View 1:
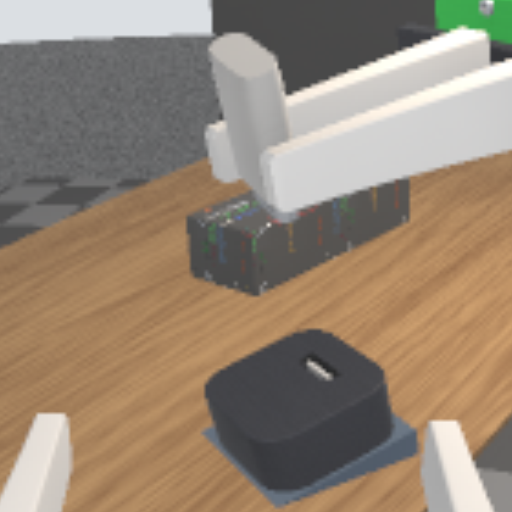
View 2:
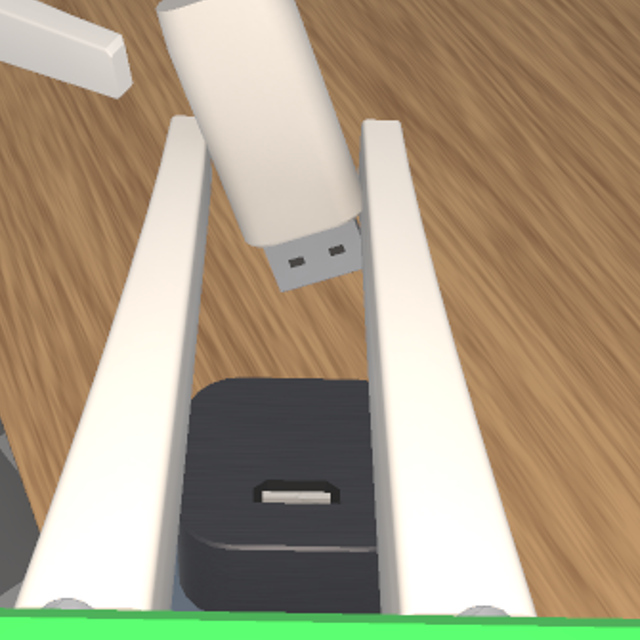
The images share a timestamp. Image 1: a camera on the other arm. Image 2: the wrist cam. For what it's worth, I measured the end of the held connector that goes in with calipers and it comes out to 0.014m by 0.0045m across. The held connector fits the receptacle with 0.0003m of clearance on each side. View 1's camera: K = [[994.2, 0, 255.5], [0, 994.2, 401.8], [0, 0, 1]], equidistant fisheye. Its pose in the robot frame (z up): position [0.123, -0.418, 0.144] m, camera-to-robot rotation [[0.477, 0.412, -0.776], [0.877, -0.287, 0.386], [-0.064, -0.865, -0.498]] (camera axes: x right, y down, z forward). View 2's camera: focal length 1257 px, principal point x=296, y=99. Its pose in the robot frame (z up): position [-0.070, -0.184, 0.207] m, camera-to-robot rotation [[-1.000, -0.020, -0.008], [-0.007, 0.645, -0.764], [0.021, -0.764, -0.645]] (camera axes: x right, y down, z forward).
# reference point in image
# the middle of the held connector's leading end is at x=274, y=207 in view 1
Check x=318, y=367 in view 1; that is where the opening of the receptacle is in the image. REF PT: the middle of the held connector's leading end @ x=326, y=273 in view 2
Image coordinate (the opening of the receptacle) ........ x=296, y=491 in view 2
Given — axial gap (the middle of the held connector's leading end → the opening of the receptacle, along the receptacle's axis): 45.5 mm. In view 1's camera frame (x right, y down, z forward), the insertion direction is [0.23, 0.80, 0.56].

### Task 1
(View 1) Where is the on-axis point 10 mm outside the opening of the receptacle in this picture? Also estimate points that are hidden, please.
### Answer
x=311, y=335

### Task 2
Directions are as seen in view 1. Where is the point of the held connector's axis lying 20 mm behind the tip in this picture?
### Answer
x=262, y=146

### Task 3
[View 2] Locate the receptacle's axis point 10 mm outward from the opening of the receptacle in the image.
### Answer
x=298, y=447

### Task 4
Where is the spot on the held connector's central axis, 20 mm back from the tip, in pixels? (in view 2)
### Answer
x=281, y=156

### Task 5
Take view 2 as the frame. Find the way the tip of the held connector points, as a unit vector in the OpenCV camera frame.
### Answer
[0.33, 0.88, 0.34]

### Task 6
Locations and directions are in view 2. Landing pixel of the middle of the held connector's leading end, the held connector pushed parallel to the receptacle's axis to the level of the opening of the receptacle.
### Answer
x=317, y=492

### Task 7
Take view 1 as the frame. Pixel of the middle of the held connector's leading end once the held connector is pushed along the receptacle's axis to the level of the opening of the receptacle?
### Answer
x=312, y=361

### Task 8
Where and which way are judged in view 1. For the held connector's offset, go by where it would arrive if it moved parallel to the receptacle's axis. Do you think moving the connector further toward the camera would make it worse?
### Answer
No

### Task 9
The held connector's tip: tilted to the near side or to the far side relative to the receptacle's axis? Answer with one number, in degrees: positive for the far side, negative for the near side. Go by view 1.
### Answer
22

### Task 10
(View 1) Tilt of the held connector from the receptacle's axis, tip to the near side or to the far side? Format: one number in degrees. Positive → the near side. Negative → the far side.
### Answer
-22

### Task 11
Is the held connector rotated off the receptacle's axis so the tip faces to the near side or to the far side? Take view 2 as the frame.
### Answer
Near side

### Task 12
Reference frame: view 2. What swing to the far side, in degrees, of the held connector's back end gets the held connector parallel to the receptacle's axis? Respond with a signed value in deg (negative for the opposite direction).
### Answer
-8
